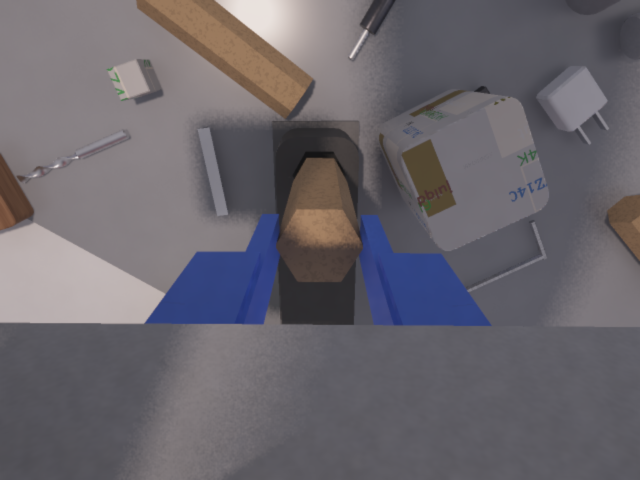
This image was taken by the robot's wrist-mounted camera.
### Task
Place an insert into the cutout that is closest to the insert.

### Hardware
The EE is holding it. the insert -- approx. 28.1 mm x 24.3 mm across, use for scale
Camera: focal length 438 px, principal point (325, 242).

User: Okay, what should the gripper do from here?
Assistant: It's lined up and straight, so push it straight in.

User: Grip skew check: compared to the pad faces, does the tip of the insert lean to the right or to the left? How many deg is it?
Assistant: 0°

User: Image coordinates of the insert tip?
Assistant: (320, 181)

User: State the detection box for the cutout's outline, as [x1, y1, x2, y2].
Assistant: [293, 151, 345, 198]

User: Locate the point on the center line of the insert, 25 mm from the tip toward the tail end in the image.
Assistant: (320, 193)

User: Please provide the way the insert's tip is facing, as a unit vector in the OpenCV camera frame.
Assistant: [-0.01, -0.34, 0.94]

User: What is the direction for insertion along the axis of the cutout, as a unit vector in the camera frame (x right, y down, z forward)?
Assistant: [-0.04, -0.37, 0.93]

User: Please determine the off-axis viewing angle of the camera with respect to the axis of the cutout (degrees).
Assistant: 13

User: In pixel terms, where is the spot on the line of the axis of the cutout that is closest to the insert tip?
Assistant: (320, 181)

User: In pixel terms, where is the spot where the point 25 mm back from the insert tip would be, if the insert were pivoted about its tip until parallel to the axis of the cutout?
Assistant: (321, 194)

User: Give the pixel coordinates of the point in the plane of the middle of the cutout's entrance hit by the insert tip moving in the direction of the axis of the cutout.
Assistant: (319, 175)
